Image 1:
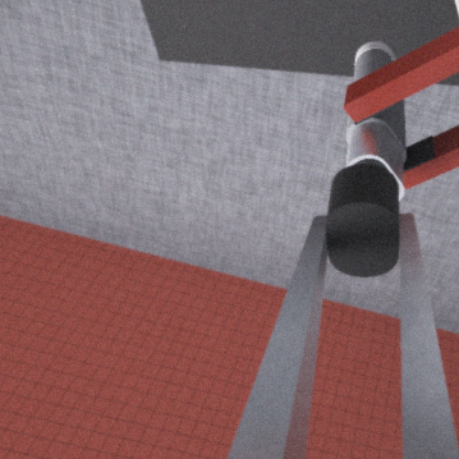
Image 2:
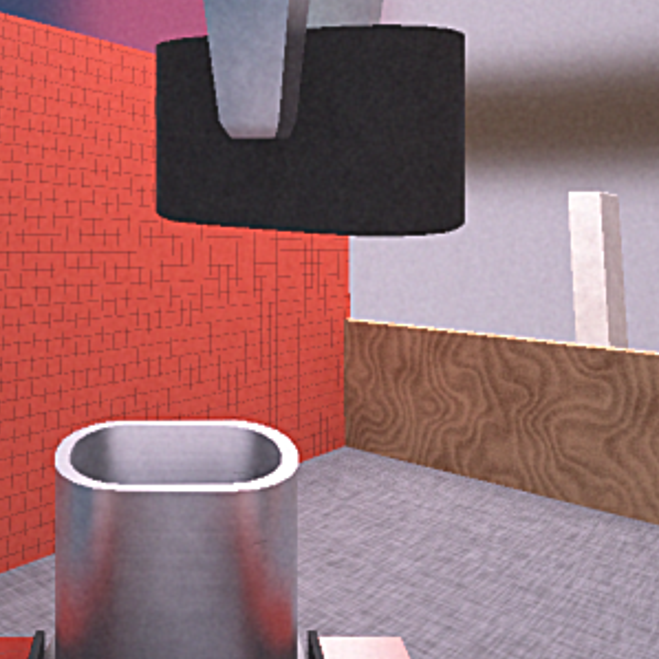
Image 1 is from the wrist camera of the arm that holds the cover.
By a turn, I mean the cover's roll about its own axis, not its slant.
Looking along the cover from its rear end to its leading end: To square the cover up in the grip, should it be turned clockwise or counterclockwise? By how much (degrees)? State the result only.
Counterclockwise, 2 deg
